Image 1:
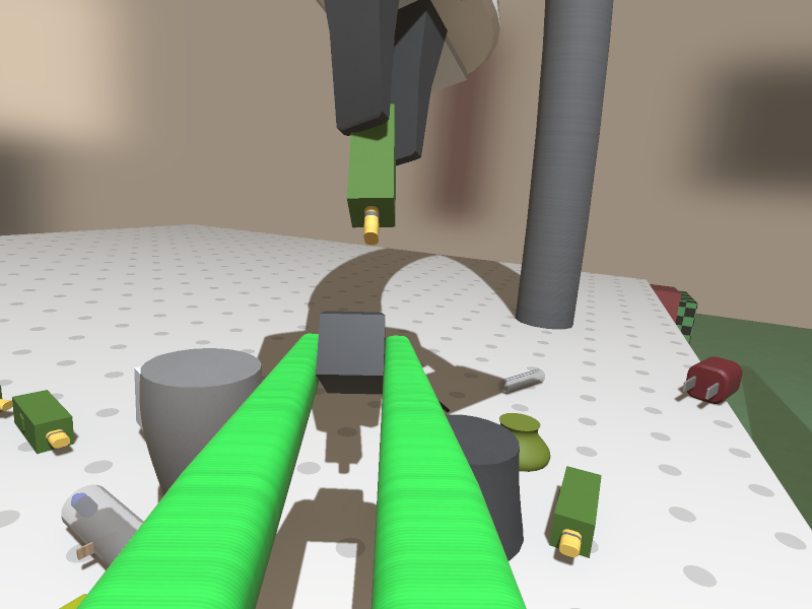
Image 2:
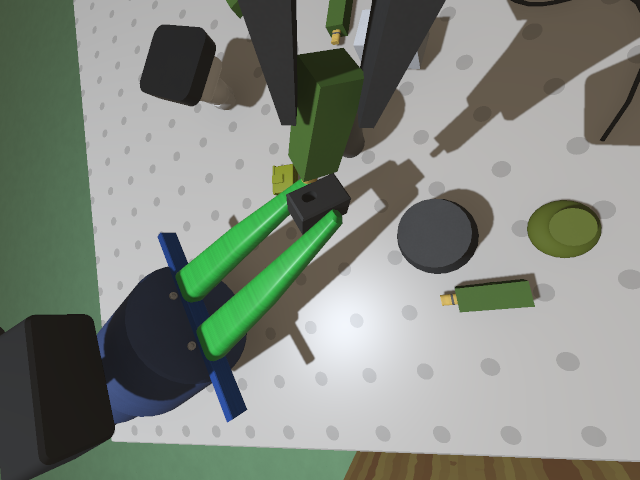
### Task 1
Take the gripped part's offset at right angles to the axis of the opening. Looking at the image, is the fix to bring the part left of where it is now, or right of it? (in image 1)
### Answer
The fix is to bring it left.

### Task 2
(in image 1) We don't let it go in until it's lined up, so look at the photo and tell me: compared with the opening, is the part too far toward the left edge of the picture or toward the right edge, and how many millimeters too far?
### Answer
Toward the right edge, 4.6 mm

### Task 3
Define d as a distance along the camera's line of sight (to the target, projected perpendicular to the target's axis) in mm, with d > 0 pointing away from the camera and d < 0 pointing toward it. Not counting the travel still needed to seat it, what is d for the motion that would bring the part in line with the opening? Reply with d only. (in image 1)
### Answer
3.2

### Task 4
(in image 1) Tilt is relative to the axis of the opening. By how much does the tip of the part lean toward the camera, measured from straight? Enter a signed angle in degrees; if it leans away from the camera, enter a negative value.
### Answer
8°

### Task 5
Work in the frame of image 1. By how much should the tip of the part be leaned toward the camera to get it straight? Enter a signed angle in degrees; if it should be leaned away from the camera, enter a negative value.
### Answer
-8°
